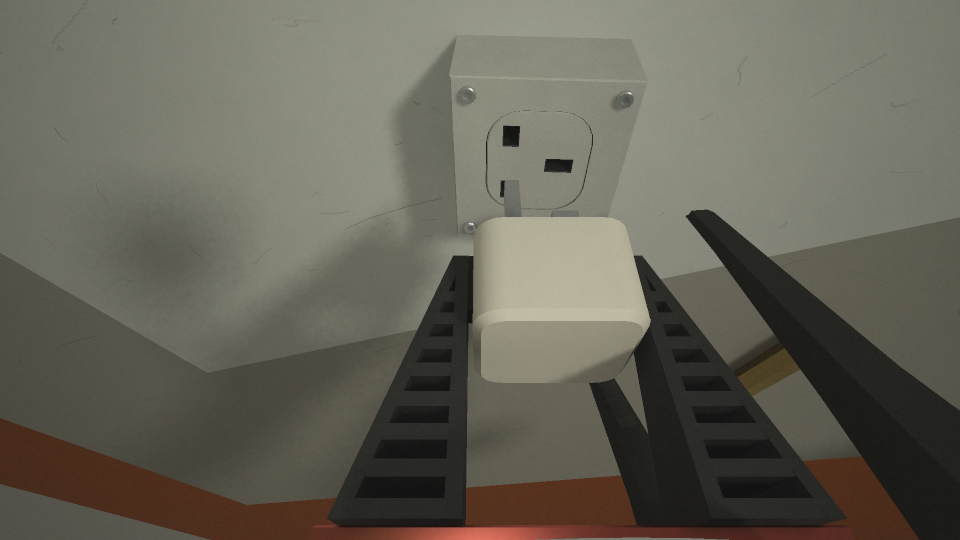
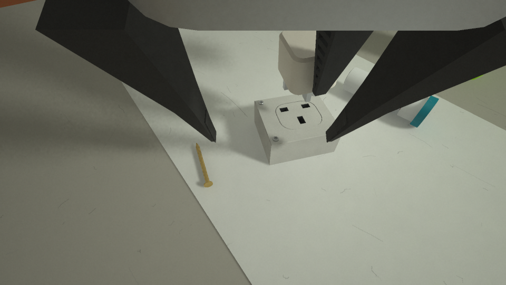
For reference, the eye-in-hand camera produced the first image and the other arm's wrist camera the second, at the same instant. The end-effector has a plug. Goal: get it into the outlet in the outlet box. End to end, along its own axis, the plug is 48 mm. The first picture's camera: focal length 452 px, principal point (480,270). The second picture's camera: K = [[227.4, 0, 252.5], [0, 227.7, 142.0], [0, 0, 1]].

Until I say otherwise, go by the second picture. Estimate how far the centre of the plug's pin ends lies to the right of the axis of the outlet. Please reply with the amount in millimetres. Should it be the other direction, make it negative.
0.0
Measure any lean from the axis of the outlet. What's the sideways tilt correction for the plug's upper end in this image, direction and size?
Right, 2°
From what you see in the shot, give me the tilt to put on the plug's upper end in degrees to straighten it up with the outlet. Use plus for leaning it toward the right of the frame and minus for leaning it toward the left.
2°
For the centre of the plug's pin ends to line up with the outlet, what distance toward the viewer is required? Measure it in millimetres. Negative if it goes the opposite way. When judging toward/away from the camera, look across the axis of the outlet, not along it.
-0.2
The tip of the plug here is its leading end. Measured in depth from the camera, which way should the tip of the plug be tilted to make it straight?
Toward the camera
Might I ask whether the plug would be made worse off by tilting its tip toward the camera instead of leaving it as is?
No
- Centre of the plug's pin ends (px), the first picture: (539,213)
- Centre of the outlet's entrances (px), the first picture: (536,165)
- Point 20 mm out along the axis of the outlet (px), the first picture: (538,202)
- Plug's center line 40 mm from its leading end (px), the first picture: (552,325)
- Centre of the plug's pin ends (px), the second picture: (302,93)
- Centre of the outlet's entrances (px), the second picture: (298,114)
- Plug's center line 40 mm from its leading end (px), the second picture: (309,50)
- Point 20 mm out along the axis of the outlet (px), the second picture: (301,97)
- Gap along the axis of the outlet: 25.2 mm
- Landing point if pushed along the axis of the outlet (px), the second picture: (298,114)
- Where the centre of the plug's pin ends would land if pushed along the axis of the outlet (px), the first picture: (537,165)
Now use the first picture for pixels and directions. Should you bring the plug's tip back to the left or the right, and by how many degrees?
The right, 2°
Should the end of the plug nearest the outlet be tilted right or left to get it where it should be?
right
